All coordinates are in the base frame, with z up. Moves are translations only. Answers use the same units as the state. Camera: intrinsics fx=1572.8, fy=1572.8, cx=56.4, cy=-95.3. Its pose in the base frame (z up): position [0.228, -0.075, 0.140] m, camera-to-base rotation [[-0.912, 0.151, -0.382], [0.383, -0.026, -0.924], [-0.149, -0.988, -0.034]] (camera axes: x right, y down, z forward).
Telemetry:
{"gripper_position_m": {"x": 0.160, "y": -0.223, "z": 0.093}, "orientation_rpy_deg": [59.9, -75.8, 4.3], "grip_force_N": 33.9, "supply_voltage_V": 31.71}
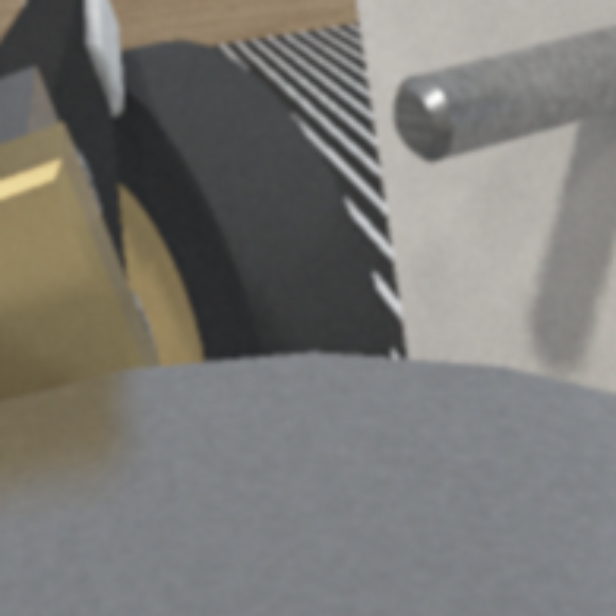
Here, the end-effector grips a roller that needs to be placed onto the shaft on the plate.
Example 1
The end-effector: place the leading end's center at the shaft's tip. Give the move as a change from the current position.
{"x": -0.024, "y": 0.002, "z": 0.014}
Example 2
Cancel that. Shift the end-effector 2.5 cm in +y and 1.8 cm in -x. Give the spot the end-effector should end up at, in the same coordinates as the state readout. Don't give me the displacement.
{"x": 0.142, "y": -0.198, "z": 0.093}
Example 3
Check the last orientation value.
[59.9, -75.8, 4.3]
